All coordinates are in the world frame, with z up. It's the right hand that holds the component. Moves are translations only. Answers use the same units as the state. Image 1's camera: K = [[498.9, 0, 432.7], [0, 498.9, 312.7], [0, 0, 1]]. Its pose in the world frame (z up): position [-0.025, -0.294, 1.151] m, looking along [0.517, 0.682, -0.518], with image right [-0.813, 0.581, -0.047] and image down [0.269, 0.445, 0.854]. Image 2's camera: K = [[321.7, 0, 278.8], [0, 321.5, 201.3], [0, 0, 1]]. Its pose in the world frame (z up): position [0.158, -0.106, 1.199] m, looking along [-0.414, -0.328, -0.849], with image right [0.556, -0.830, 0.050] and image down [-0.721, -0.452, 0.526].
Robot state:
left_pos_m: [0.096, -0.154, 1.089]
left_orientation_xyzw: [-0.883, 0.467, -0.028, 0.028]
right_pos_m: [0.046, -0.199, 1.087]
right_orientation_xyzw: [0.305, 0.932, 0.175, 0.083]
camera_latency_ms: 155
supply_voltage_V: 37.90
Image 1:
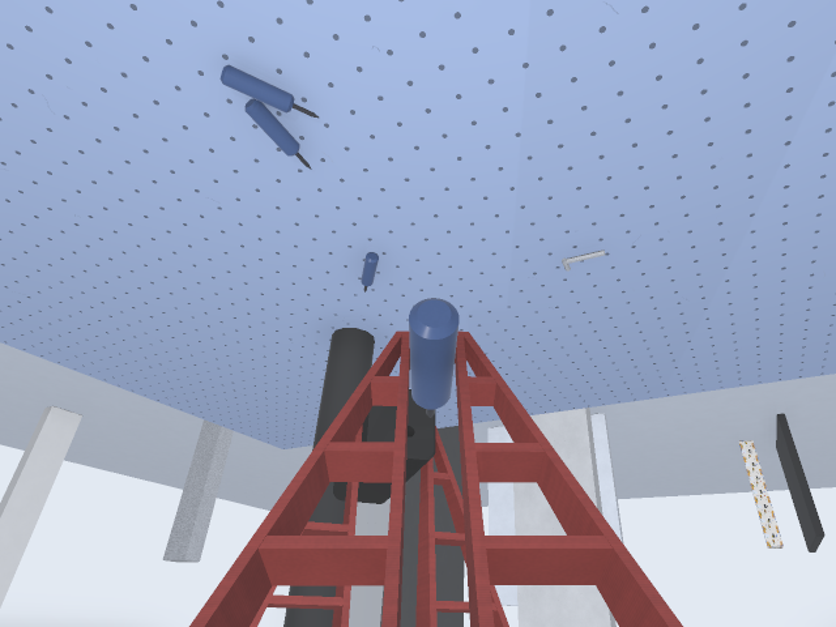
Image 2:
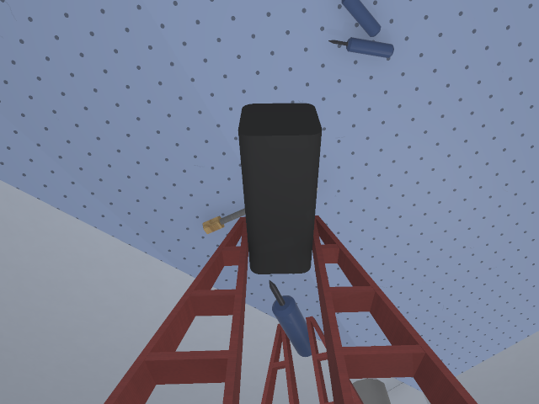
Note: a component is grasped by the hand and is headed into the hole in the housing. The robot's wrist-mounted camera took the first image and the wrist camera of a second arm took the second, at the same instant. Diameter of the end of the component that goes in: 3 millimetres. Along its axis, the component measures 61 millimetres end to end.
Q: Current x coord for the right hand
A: 0.046 m

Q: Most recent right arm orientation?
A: [0.305, 0.932, 0.175, 0.083]
